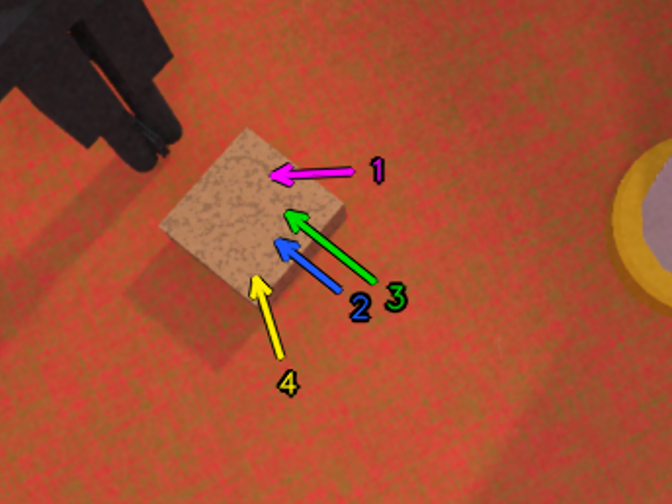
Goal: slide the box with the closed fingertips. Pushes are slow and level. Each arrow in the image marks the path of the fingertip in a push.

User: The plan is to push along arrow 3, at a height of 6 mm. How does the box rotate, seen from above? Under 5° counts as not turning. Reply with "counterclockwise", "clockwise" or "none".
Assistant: counterclockwise

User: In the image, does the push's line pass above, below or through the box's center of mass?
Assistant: Above it

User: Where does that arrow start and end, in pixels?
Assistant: From (373, 281) to (288, 213)
